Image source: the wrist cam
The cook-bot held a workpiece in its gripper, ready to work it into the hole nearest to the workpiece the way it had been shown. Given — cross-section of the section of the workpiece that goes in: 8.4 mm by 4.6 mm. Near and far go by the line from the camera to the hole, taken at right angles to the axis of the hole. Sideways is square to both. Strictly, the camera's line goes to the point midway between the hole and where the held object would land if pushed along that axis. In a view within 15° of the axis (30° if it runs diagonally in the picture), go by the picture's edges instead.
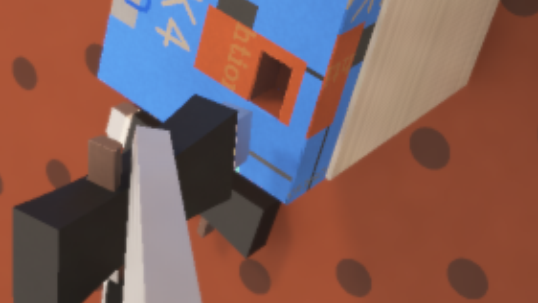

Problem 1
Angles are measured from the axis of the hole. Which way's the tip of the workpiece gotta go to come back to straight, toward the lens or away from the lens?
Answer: Toward
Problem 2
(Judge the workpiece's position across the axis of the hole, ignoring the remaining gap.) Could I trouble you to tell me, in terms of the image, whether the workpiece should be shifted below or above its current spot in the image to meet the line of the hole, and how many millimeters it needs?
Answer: Above, 3.2 mm
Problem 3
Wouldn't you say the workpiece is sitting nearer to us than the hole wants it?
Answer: No
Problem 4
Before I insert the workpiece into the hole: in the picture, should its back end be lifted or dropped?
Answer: Lifted
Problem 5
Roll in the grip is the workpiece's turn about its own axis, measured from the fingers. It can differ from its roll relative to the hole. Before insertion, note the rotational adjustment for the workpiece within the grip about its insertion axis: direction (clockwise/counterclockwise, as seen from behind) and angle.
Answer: Clockwise, 9°
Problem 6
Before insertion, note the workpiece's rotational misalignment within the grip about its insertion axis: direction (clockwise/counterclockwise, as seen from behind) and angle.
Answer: Counterclockwise, 9°
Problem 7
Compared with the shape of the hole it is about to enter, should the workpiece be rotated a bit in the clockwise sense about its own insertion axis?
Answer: Yes
